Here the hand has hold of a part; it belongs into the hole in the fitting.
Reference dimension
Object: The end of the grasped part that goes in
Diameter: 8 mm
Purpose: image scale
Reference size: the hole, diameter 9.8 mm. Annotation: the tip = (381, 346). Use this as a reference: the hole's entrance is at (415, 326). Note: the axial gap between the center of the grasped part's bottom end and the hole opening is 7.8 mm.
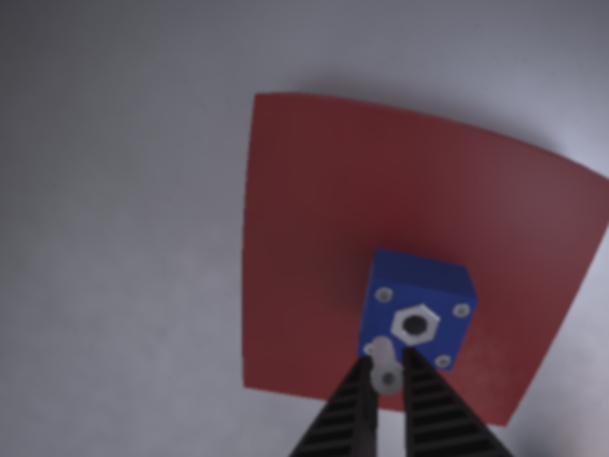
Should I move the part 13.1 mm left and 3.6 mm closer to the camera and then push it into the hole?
No. That move goes the wrong way. Tilt the part's tail end 6° left and 17° farther from the camera, pivoting on its tip. Shift the part 13.1 mm right and 3.6 mm closer to the camera. Then push it straight in.
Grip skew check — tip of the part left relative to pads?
Yes
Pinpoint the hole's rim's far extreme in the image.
(415, 336)
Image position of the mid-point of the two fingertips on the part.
(389, 363)
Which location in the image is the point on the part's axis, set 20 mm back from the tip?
(385, 365)
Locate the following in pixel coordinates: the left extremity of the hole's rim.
(402, 326)
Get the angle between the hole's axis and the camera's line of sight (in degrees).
33
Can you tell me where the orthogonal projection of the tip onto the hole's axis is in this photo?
(416, 337)
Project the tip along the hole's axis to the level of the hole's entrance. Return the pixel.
(381, 334)
